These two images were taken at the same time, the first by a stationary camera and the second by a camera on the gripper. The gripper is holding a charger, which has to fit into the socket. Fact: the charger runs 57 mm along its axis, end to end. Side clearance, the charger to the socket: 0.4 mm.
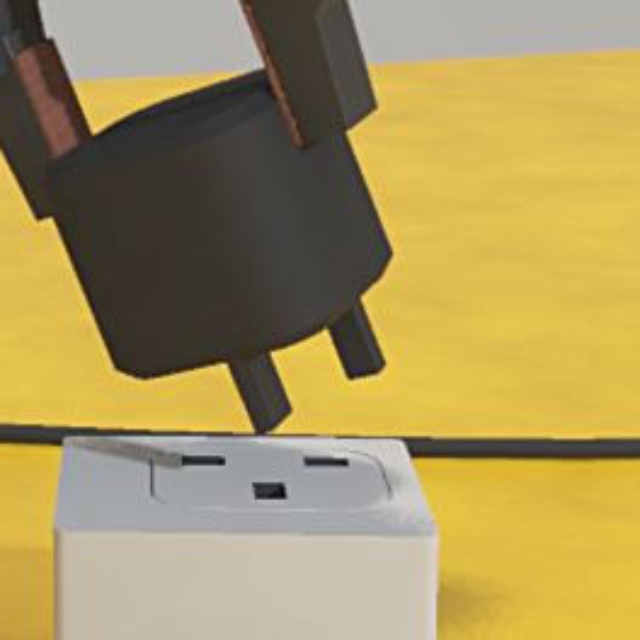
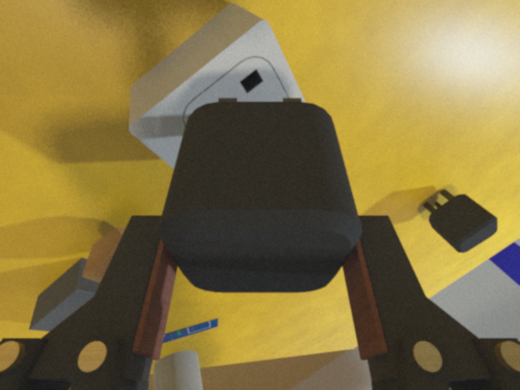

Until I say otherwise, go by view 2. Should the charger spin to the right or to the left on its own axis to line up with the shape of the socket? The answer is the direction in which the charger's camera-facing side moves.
left
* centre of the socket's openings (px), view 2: [241, 116]
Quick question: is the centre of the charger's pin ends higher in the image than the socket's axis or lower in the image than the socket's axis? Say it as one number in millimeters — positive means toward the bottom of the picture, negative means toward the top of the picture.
-2
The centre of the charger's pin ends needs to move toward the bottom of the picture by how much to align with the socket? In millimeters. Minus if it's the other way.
2
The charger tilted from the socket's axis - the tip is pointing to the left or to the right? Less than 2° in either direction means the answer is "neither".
right
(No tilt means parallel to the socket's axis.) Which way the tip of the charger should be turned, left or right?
It should be turned to the left.
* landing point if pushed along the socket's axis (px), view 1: [291, 477]
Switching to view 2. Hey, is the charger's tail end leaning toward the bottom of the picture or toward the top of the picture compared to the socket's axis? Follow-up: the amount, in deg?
9.9° down
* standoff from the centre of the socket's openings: 13 mm
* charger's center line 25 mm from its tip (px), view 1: [240, 277]
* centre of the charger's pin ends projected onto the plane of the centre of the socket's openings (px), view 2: [249, 110]
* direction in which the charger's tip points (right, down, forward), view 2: [0.00, -0.80, 0.60]
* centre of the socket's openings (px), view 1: [267, 477]
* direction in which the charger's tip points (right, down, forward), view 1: [0.39, 0.91, 0.12]
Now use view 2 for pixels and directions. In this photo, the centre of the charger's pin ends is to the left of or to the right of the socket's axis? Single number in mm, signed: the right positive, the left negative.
4
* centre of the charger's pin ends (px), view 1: [292, 406]
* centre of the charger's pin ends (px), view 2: [260, 124]
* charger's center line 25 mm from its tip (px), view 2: [260, 174]
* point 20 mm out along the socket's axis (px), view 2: [257, 141]
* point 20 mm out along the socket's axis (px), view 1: [268, 368]
